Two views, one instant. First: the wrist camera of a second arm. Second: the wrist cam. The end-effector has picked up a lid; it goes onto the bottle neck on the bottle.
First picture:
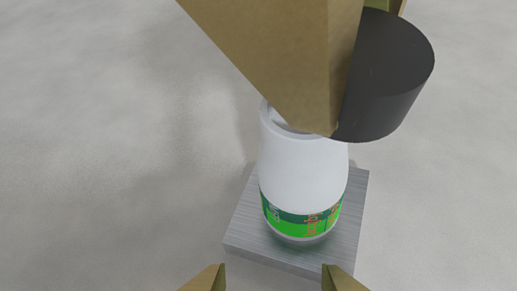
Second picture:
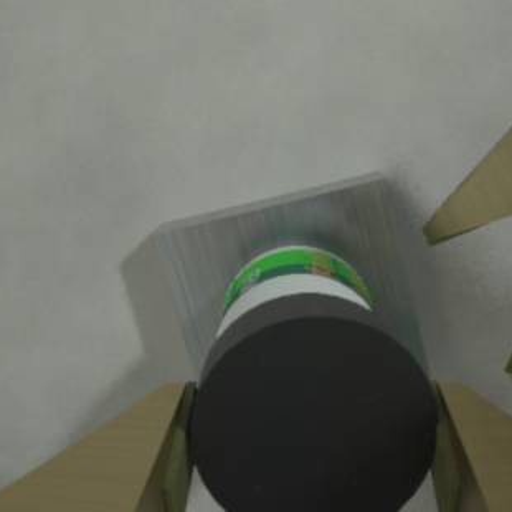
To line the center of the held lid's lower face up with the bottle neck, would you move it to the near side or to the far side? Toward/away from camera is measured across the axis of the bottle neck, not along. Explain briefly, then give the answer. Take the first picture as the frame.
The first picture: leading end at (345, 95), bottle neck at (305, 105)
The second picture: leading end at (307, 397), bottle neck at (304, 437)
Let g be the gap along the axis, d the offset away from the first picture's camera, and s the offset to the right in the first picture
s ≈ 12.6 mm
In the first picture it looks 3.7 mm out along the axis: 0.73 g + 0.68 d - 0.05 s = 3.7
In the second picture it looks 1.0 mm across the axis (right is positive): -0.95 d - 0.32 s = 1.0
Solving: g = 10.9 mm, d = -5.3 mm
Answer: Far side
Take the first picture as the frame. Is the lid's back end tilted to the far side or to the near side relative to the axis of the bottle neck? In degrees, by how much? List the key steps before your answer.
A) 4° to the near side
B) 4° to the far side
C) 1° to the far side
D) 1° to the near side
Leading end at (345, 95)
10 mm back along its center line: (353, 70)
If it were straight, that would be at (349, 68)
The difference has a component of 1.6 px to the near side
At about 2.17 px/mm, that's 1.6 / 2.17 = 0.7 mm
Its back end leans asin(0.7 / 10) = 4° that way, so its leading end points to the far side
Answer: A
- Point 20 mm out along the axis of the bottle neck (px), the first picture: (307, 57)
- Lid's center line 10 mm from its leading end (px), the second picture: (311, 416)
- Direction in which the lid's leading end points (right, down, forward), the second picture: [-0.03, 0.06, 1.00]
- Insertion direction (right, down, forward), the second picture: [0.01, -0.06, 1.00]
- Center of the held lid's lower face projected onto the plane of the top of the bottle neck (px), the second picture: (306, 372)
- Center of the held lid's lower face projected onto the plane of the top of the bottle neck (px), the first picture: (341, 119)
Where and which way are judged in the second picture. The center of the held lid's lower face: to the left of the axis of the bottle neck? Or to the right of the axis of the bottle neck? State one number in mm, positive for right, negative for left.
1.1
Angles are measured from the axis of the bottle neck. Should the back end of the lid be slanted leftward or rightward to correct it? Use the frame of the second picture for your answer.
It should be slanted leftward.
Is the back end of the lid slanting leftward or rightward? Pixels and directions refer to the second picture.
It slants rightward.
